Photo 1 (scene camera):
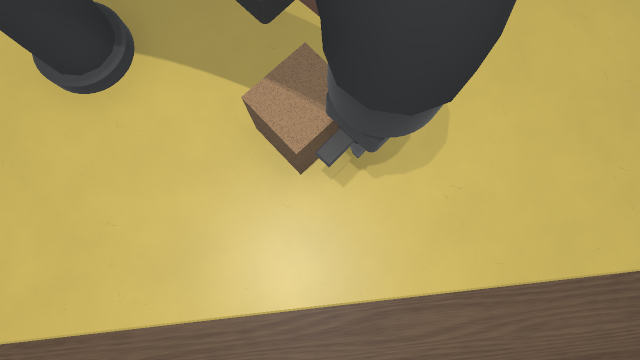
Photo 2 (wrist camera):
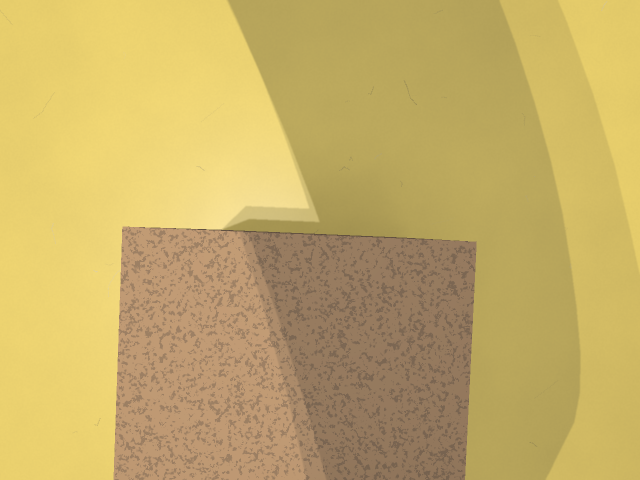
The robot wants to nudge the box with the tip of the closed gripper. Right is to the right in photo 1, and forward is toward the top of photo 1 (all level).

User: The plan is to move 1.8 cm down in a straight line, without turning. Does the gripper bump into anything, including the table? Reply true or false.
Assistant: true
